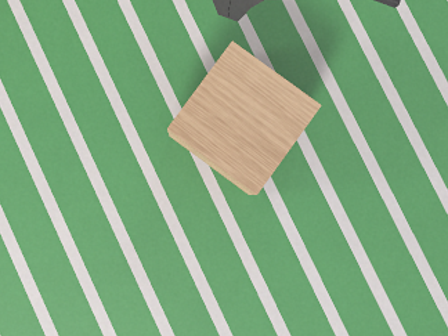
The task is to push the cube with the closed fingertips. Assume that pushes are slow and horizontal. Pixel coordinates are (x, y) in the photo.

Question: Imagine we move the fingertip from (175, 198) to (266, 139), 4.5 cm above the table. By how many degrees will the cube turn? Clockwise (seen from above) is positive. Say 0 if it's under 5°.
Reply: -34
